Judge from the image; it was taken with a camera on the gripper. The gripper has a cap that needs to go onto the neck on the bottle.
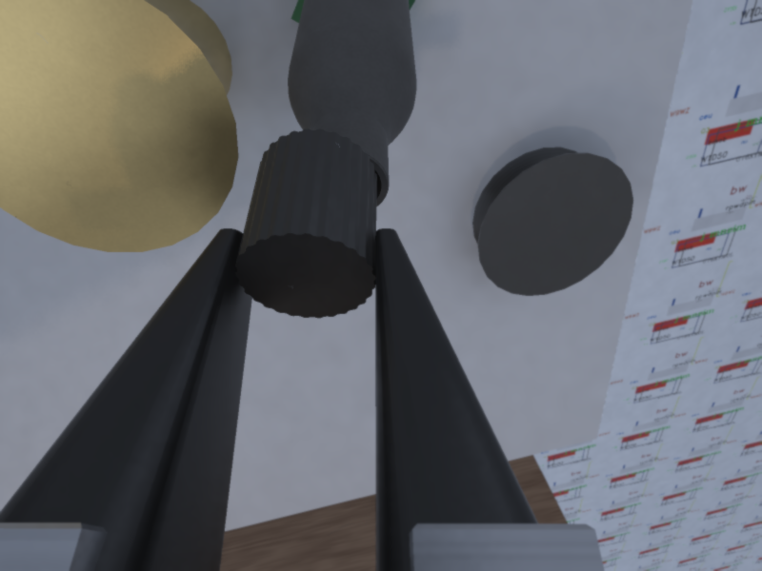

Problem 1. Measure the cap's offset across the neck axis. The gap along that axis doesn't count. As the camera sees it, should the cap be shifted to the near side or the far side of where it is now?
the far side
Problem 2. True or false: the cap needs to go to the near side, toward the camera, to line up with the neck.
False
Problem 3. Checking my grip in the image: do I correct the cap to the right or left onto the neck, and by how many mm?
Right, 6 mm
